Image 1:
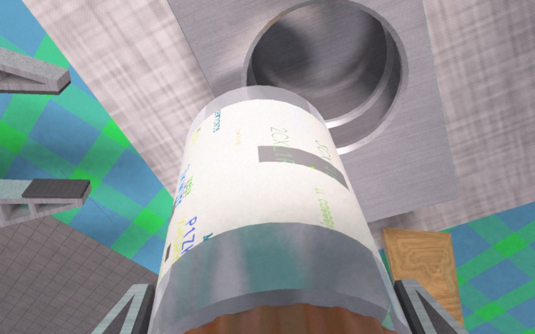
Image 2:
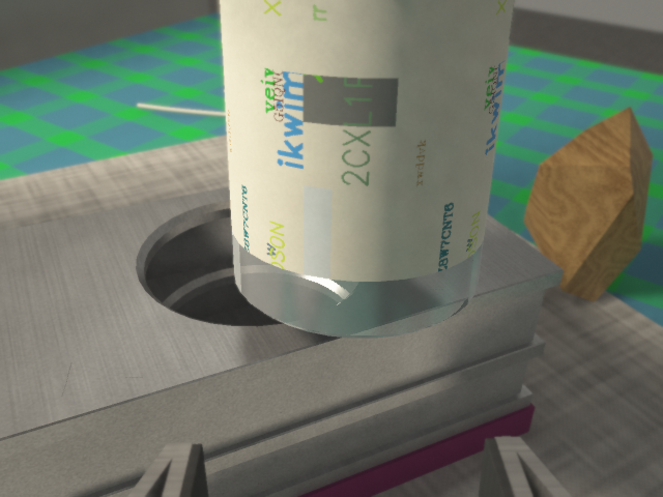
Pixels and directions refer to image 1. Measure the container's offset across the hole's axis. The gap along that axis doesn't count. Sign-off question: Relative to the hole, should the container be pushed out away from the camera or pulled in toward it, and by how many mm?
In toward the camera, 25.0 mm

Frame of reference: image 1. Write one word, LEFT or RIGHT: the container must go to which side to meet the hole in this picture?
RIGHT

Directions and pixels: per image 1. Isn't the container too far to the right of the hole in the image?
No

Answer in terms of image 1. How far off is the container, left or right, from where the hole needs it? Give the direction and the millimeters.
28.1 mm left

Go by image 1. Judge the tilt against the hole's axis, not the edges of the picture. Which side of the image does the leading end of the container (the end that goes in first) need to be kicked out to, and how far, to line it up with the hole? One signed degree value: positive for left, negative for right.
-6°

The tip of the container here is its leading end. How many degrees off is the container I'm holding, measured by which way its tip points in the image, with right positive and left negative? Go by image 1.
-6°
